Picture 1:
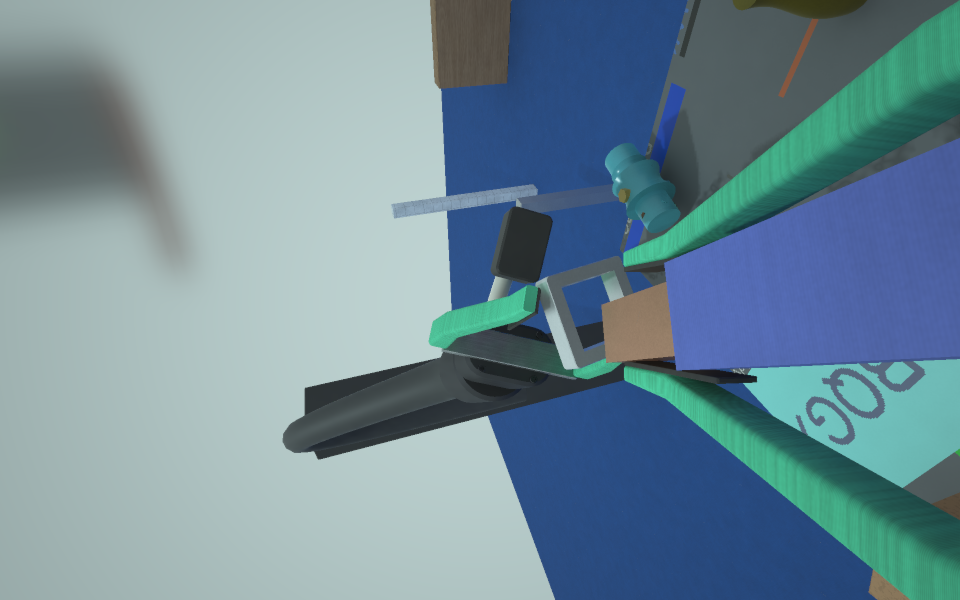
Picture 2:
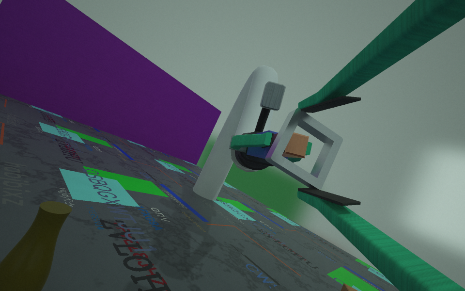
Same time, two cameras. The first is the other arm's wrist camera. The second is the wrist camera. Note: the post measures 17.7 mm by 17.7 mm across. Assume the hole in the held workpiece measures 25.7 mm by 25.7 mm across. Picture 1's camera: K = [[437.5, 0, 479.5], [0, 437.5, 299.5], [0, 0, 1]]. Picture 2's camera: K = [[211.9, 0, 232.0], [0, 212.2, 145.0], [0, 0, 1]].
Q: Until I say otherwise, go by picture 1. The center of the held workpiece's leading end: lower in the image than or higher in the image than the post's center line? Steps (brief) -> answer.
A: Leading end at (599, 309), post at (627, 333)
Gap along the axis ≈ 29.1 mm
Pushed straight on, it lands at (644, 294)
Its miss has a component of 33.5 px up in the image
Scale that way ≈ 3.18 px/mm
Offset = 33.5 / 3.18 = 10.5 mm
Final answer: Higher
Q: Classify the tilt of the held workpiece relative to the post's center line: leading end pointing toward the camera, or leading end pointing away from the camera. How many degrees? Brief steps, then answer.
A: Leading end at (599, 309)
10 mm back along its center line: (585, 313)
If it were straight, that would be at (587, 313)
The difference has a component of 2.2 px toward the camera
At about 2.22 px/mm, that's 2.2 / 2.22 = 1.0 mm
Its back end leans asin(1.0 / 10) = 6° that way, so its leading end points away from the camera
Final answer: Away, 6 deg
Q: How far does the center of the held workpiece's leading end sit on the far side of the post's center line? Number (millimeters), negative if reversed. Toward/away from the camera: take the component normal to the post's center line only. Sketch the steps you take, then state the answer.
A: Picture 1: leading end at (599, 309), post at (627, 333)
Picture 2: leading end at (300, 149), post at (297, 144)
Let g be the gap along the axis, d the offset away from picture 1's camera, and s the offset downward in picture 1
s ≈ -10.5 mm
In picture 1 it looks 7.7 mm out along the axis: 0.54 g - 0.84 d - 0.06 s = 7.7
In picture 2 it looks 3.4 mm across the axis (down is positive): 0.86 d + 0.51 s = 3.4
Solving: g = 28.9 mm, d = 10.2 mm
Final answer: +10.2
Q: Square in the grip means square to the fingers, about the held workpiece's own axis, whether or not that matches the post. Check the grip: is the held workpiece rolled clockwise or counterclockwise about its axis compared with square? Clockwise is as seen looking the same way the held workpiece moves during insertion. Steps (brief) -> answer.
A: Across its leading end, its midline runs from (583, 265) to (615, 354)
Square in the fingers, that would run from (604, 265) to (594, 355)
So it's rolled about 31° clockwise
Final answer: Clockwise
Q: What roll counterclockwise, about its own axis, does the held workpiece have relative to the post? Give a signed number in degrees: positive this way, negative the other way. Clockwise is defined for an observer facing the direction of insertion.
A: -18
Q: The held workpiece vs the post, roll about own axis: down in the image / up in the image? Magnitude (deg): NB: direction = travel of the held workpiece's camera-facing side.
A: Down, 18 deg
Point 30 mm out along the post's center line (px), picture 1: (583, 342)
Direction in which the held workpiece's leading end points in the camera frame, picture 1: [0.32, -0.19, -0.93]
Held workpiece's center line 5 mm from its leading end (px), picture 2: (304, 148)
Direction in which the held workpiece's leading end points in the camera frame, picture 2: [-0.23, 0.12, 0.97]
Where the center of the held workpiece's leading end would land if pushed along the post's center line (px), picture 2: (281, 150)
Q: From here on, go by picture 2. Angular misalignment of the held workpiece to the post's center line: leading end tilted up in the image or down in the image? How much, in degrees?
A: Down, 5 deg
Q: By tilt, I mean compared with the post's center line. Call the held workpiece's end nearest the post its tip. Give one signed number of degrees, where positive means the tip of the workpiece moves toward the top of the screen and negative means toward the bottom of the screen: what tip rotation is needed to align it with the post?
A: 5
